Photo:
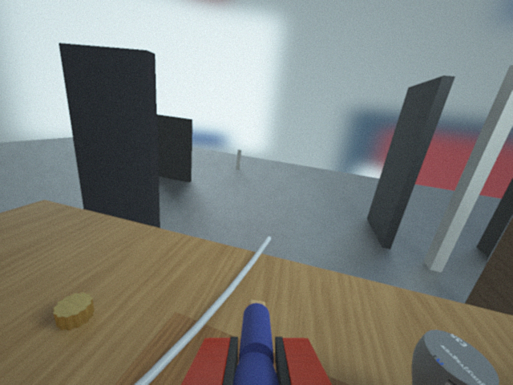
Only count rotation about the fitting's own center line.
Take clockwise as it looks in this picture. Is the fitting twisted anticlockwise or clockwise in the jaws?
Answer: clockwise

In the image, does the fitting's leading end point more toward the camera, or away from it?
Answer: away

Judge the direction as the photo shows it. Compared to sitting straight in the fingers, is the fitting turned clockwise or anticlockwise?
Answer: clockwise
